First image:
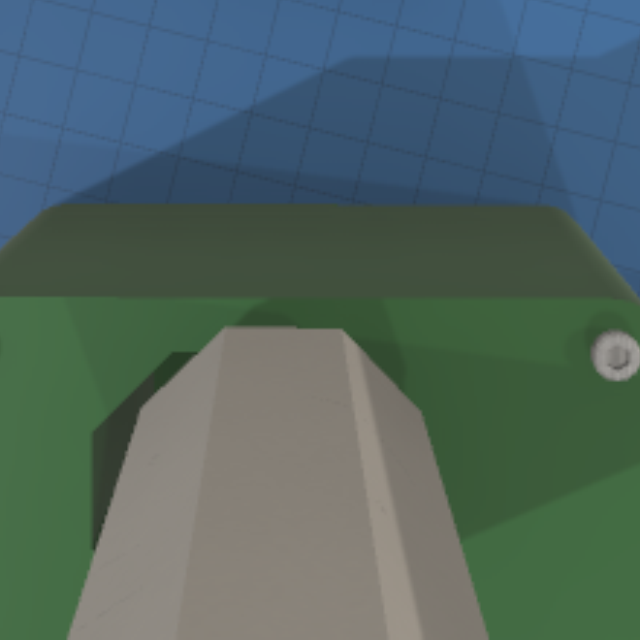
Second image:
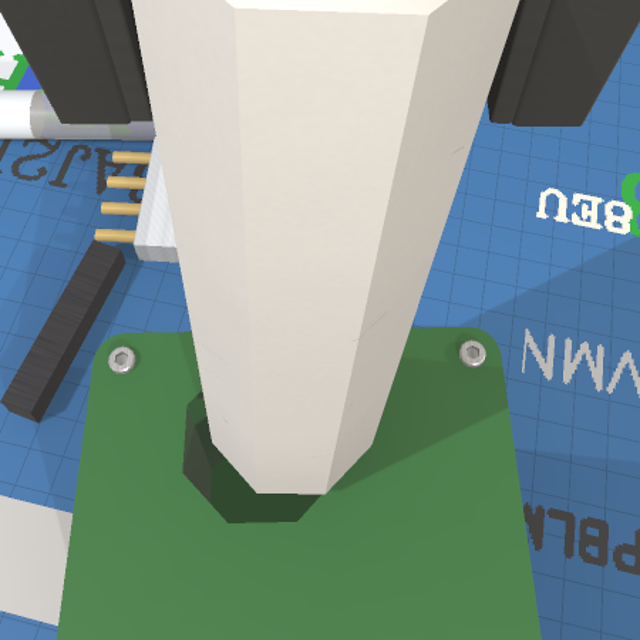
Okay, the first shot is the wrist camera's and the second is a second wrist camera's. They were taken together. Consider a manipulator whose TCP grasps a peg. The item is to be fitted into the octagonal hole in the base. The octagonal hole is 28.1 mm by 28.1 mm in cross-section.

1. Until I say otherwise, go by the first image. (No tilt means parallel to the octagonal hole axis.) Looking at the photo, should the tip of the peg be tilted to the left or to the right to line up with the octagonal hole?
To the right.
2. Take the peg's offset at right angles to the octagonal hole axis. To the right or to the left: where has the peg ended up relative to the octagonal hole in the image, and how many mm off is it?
To the right, 4.6 mm
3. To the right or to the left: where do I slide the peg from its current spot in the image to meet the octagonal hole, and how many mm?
To the left, 4.6 mm
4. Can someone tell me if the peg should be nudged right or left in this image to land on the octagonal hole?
It should be nudged left.
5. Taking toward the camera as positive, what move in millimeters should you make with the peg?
-4.2 mm
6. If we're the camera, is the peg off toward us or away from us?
toward us
